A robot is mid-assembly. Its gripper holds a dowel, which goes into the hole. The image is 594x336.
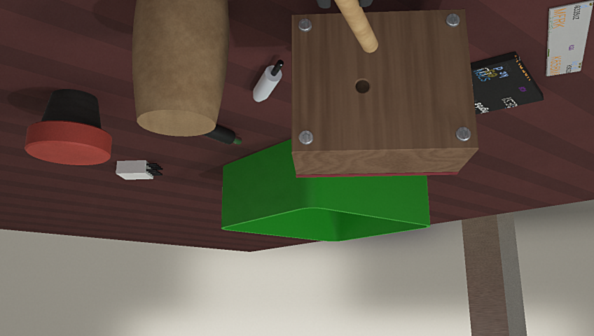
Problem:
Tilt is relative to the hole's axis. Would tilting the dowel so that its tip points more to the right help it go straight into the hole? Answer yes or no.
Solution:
no

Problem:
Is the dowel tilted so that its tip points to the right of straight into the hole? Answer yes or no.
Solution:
yes

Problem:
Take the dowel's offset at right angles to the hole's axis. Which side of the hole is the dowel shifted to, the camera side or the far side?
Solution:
The camera side, 3 mm.

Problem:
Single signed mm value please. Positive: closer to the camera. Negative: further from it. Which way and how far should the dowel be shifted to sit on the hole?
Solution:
-3

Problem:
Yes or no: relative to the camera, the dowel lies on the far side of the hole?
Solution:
No

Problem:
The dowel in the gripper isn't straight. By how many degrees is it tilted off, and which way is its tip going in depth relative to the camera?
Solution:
14°, tip away from the camera

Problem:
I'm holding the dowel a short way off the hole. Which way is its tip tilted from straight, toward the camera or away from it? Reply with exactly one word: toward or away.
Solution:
away
